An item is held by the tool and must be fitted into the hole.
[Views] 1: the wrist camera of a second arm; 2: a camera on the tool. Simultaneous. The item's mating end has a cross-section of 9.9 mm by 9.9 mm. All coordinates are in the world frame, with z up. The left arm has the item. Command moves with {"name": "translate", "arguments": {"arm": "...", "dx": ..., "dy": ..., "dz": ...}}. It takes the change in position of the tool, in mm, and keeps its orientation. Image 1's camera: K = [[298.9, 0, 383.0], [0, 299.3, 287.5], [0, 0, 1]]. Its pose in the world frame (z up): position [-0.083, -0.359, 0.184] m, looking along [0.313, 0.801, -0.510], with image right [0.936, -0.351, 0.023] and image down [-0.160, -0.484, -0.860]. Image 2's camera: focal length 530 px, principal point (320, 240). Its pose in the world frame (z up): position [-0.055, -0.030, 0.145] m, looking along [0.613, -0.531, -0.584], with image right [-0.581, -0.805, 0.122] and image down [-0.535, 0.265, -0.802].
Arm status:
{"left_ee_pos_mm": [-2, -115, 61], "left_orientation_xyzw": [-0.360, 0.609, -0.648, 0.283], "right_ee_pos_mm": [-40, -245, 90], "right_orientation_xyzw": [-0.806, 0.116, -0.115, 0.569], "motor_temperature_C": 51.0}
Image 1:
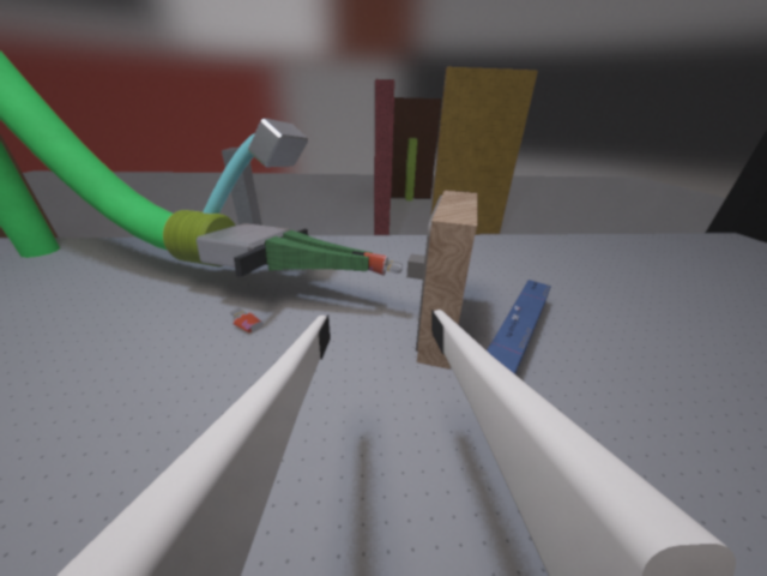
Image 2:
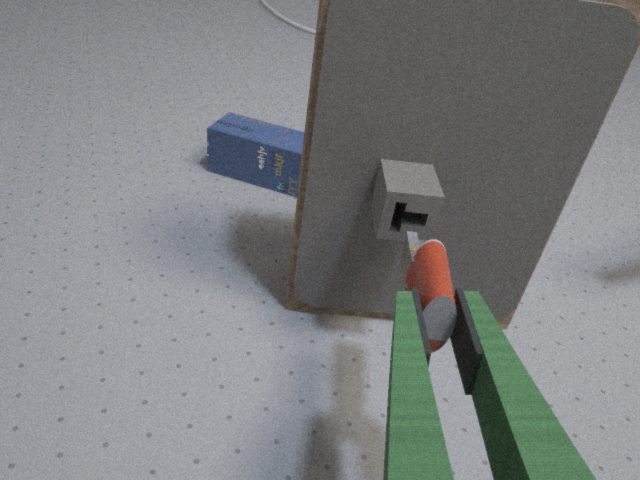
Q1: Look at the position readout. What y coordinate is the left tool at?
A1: -115
